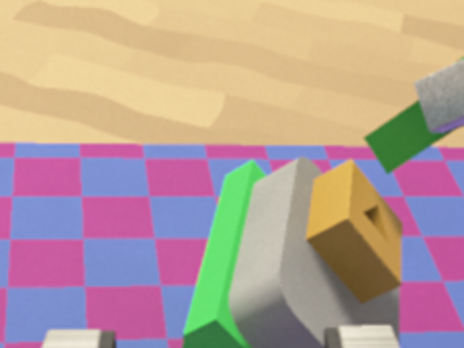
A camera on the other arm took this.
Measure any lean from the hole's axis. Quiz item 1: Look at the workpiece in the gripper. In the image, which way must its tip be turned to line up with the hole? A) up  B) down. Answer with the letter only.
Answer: A

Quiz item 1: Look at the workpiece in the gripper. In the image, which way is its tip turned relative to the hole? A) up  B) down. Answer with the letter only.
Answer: B

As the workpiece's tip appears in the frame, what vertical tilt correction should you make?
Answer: Tip tilted up

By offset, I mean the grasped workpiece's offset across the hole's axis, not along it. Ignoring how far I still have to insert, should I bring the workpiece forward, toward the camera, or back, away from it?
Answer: I should bring it forward.

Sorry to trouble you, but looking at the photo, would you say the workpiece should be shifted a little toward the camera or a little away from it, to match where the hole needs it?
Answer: toward

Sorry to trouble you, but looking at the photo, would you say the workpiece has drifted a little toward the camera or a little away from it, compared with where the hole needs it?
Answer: away

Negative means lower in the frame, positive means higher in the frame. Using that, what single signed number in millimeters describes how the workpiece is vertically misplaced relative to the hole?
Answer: +15 mm

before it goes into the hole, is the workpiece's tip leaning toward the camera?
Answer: yes

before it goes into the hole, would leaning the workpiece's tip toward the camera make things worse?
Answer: yes

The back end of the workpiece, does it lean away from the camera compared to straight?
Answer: Yes
